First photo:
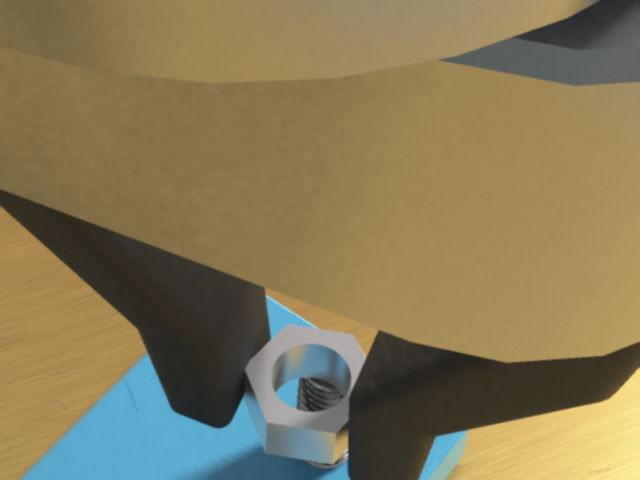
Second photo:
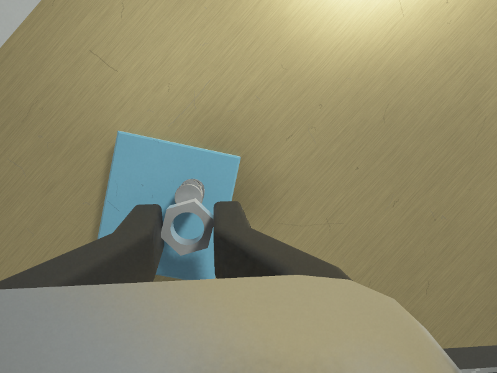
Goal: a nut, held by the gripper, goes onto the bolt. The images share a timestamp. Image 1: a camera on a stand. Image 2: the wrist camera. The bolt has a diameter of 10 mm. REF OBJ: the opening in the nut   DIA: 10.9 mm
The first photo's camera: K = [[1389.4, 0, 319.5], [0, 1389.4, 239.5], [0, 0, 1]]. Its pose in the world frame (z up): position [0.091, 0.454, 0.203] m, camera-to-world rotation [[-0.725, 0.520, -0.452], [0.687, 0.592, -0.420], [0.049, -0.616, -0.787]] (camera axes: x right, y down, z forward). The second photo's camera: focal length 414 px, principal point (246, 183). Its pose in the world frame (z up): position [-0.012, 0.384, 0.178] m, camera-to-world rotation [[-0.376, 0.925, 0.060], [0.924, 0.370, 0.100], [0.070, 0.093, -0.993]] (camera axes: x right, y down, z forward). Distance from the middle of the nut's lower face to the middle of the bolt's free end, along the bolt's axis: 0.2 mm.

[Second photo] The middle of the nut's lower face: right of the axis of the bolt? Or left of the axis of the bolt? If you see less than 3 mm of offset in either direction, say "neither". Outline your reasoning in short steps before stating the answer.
Leading end at (189, 223), bolt at (188, 197)
Gap along the axis ≈ 0.2 mm
Pushed straight on, it lands at (189, 223)
Its miss has a component of 0.4 px right
Scale that way ≈ 2.91 px/mm
Offset = 0.4 / 2.91 = 0.1 mm
Answer: neither
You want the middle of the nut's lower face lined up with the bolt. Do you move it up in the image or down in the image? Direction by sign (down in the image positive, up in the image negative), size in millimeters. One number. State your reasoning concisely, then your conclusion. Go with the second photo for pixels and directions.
Leading end at (189, 223), bolt at (188, 197)
Gap along the axis ≈ 0.2 mm
Pushed straight on, it lands at (189, 223)
Its miss has a component of 25.8 px down in the image
Scale that way ≈ 2.86 px/mm
Offset = 25.8 / 2.86 = 9.0 mm
Answer: -9.0
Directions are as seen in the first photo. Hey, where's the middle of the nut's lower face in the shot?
(308, 410)
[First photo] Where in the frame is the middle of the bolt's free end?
(333, 361)
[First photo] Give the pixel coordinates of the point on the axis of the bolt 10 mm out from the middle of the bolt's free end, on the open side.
(337, 322)
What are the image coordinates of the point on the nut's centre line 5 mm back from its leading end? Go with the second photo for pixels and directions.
(188, 226)
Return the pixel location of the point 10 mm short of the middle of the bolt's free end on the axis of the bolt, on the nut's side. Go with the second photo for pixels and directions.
(186, 201)
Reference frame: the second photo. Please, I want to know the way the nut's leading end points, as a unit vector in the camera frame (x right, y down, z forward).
[-0.07, -0.09, 0.99]
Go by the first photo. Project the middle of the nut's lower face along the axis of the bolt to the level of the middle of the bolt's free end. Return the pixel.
(308, 410)
